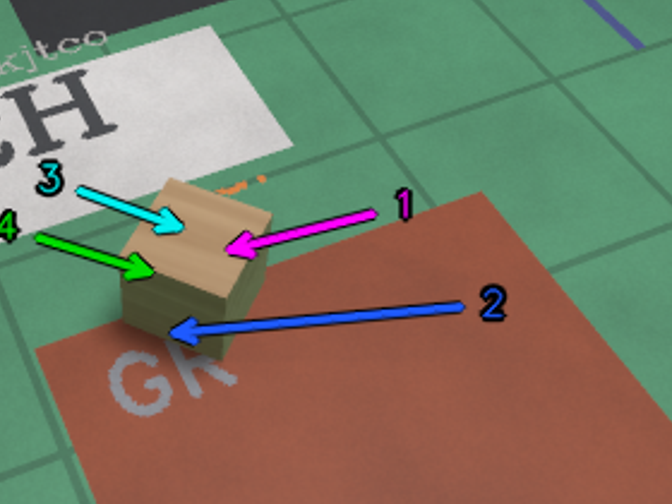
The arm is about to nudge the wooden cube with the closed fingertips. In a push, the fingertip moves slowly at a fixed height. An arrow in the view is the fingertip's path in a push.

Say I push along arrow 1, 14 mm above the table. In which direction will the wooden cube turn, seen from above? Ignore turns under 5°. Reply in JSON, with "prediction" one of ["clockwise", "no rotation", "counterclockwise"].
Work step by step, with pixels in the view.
The push goes from (372, 214) to (231, 249).
In the view, it goes mostly left.
The center of mass is at (195, 269). Projected to the push's height, it's at (195, 260).
The push's line passes through the center of mass.
Pushing left, through the center of mass, slides it with almost no turn.
Answer: {"prediction": "no rotation"}
